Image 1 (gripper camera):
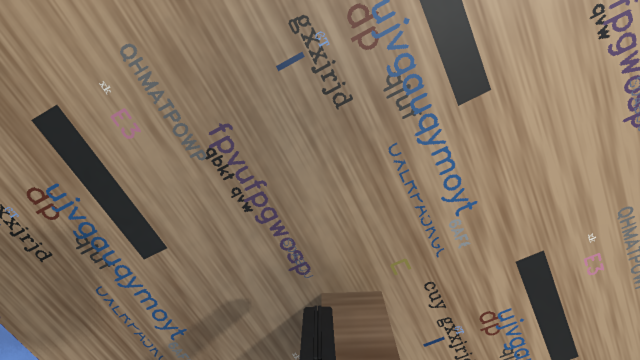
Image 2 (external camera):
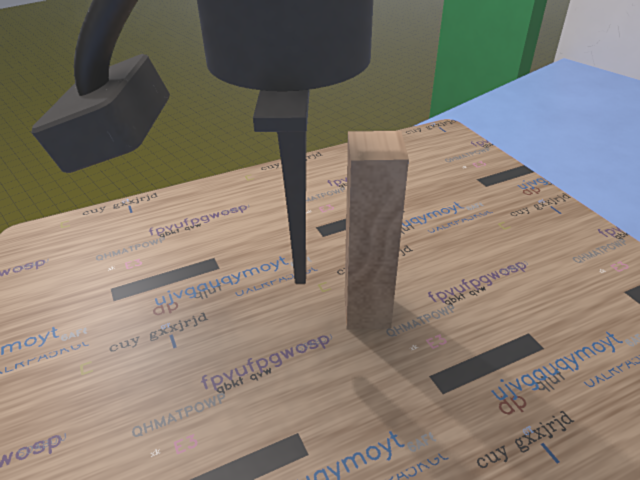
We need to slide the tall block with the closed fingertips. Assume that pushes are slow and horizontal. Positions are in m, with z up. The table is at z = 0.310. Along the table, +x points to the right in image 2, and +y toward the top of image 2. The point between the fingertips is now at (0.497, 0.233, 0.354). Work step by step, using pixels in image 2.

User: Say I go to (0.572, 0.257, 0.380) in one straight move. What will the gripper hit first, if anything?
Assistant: Path of the gripper's tip: (300, 279) to (429, 217)
Height above the table: 0.044 m to 0.070 m
After 0.025 m, a finger hits the tall block at (350, 146).
Answer: The tall block
